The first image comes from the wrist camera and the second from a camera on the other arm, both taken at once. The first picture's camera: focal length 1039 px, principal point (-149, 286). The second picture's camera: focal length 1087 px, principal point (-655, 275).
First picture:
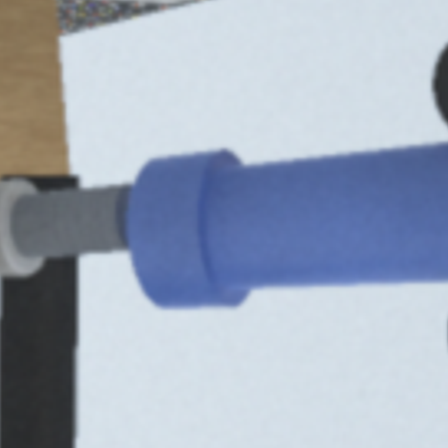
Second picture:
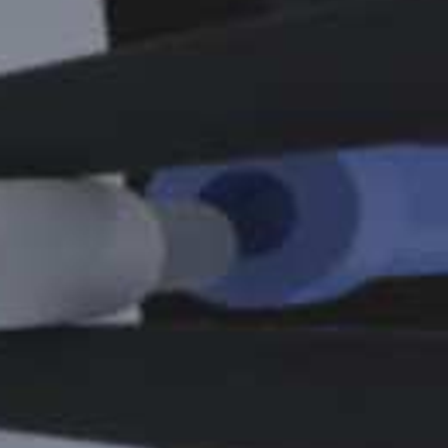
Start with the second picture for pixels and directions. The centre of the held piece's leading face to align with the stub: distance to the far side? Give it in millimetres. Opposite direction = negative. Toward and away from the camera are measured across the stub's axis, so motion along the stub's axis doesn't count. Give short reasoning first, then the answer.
The second picture: leading end at (242, 214), stub at (186, 245)
The first picture: leading end at (161, 233), stub at (131, 217)
Let g be the gap along the axis, d the offset away from the second picture's camera, and s the offset downward in the second picture
s ≈ -3.1 mm
In the second picture it looks 4.8 mm out along the axis: 0.46 g - 0.89 d - 0.02 s = 4.8
In the first picture it looks 3.6 mm out along the axis: 0.9 g + 0.44 s = 3.6
Solving: g = 5.5 mm, d = -2.5 mm
=> +2.5
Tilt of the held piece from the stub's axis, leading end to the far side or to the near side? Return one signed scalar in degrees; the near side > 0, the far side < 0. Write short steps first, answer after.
Leading end at (242, 214)
30 mm back along its center line: (384, 210)
If it were straight, that would be at (383, 210)
The difference has a component of 0.9 px to the near side
At about 10.84 px/mm, that's 0.9 / 10.84 = 0.1 mm
Its tail end leans asin(0.1 / 30) = 0° that way
=> 0
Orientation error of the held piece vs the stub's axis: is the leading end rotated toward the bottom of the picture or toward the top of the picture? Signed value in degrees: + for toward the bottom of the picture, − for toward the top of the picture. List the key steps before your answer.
Leading end at (242, 214)
30 mm back along its center line: (384, 210)
If it were straight, that would be at (383, 210)
The difference has a component of 0.3 px toward the bottom of the picture
At about 8.42 px/mm, that's 0.3 / 8.42 = 0.0 mm
Its tail end leans asin(0.0 / 30) = 0° that way
=> 0
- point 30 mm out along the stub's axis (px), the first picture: (367, 195)
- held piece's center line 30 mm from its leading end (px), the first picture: (415, 214)
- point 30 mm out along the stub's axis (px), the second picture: (333, 238)
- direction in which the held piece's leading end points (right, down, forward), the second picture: [-0.91, 0.04, -0.42]
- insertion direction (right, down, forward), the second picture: [-0.91, 0.04, -0.42]
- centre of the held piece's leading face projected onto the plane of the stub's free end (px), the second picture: (212, 214)
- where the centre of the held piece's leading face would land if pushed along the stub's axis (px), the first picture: (122, 236)
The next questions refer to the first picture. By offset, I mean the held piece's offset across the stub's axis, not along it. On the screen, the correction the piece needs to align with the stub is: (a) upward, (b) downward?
(a) upward
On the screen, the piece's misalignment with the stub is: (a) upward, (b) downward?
(b) downward
